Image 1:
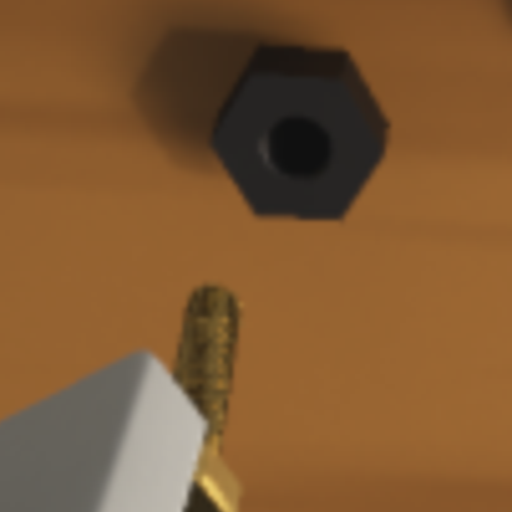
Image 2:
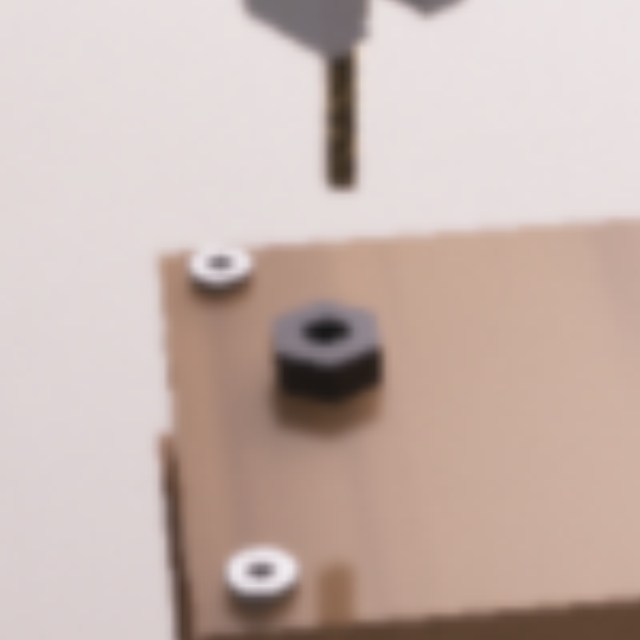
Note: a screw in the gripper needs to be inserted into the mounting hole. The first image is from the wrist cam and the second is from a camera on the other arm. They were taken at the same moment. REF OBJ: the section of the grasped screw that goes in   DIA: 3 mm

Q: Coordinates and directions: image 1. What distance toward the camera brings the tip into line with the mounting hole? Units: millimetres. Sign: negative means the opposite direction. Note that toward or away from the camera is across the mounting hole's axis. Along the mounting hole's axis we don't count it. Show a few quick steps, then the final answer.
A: Image 1: tip at (214, 306), mounting hole at (297, 149)
Image 2: tip at (341, 184), mounting hole at (326, 331)
Let g be the gap along the axis, d the offset away from image 1's camera, and s the offset to the right in image 1
s ≈ -2.5 mm
In image 1 it looks 9.0 mm out along the axis: 0.44 g + 0.9 d + 0.02 s = 9.0
In image 2 it looks 11.9 mm out along the axis: 0.85 g - 0.08 d + 0.53 s = 11.9
Solving: g = 15.8 mm, d = 2.3 mm
Answer: +2.3
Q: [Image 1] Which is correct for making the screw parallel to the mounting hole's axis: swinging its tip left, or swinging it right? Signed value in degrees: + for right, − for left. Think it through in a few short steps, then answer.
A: Tip at (214, 306)
10 mm back along its center line: (195, 416)
If it were straight, that would be at (188, 409)
The difference has a component of 7.8 px right
At about 20.65 px/mm, that's 7.8 / 20.65 = 0.4 mm
Its back end leans asin(0.4 / 10) = 2° that way, so its tip points left
Answer: +2
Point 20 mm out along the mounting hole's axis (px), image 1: (260, 322)
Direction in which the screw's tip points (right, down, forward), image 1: [-0.03, -0.66, 0.75]
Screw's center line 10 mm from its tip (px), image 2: (341, 73)
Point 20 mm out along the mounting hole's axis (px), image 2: (315, 123)
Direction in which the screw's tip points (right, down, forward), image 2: [-0.04, 0.80, 0.59]
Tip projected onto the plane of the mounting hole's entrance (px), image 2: (349, 348)
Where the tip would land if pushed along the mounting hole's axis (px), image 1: (248, 172)
